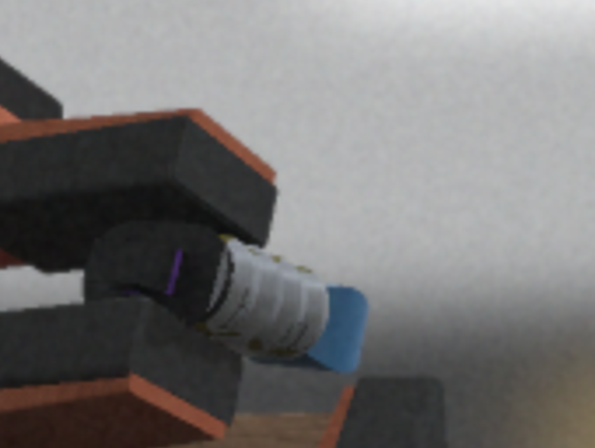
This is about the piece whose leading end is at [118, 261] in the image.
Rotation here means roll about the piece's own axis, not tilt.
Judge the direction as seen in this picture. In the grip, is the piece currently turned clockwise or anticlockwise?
clockwise
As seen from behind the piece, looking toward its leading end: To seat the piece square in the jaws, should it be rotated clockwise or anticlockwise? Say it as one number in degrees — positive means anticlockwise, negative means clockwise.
-9
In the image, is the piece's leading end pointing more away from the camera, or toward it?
toward
